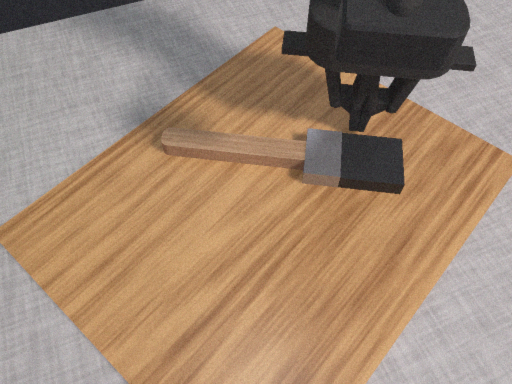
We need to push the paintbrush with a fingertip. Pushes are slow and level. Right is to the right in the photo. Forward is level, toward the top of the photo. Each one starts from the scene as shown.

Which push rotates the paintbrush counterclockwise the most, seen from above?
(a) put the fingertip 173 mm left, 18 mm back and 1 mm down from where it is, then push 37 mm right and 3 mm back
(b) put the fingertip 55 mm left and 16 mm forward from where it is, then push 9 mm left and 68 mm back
(b)

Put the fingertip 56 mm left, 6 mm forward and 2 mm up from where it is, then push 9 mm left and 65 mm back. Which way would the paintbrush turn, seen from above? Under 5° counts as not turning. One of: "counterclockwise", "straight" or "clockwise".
counterclockwise

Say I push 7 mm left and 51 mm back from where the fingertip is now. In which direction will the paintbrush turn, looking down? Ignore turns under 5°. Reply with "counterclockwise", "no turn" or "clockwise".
clockwise

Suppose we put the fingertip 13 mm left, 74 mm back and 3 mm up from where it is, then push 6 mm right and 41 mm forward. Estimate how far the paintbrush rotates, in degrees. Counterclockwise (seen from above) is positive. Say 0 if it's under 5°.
18

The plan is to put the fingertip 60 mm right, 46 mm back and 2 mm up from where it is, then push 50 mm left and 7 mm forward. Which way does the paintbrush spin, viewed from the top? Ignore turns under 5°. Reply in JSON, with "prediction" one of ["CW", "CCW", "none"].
{"prediction": "none"}

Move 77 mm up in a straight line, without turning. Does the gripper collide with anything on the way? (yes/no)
no
